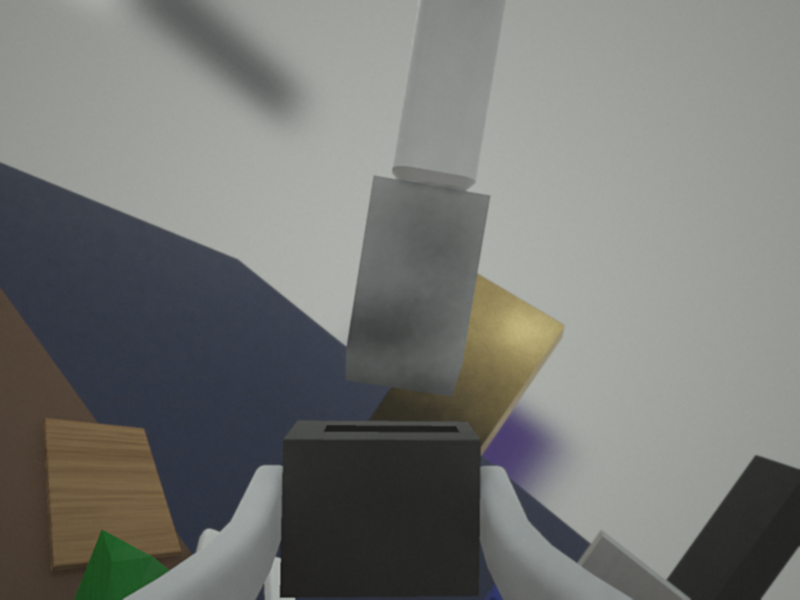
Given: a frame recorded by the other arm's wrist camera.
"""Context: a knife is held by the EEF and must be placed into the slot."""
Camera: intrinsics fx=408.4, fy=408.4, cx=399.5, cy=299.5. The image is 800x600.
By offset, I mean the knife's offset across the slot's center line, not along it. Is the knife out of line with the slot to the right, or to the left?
right
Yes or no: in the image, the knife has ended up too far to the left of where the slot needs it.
No
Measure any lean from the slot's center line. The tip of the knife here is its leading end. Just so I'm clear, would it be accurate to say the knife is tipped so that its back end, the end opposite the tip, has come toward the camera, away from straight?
Yes
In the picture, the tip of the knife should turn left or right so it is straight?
right
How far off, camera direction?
3 mm too far from the camera.
